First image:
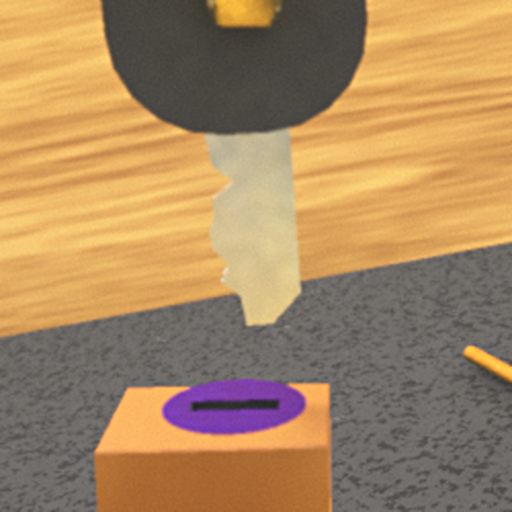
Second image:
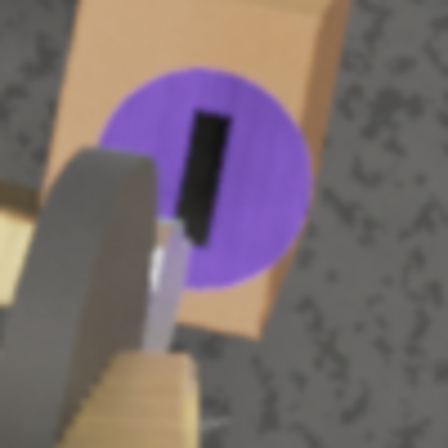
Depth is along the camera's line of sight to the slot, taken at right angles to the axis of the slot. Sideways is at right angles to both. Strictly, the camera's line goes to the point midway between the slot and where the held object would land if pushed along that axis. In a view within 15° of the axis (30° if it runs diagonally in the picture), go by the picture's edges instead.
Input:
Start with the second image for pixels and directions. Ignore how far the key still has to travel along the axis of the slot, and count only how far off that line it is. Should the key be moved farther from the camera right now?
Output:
No
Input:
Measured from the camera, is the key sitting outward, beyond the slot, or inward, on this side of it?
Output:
Outward
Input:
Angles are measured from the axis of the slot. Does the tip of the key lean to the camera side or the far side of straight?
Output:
It leans to the far side, by 2°.
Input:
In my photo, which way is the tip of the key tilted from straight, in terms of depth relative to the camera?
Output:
Away from the camera
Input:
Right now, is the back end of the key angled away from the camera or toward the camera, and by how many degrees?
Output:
Toward the camera, 2 degrees
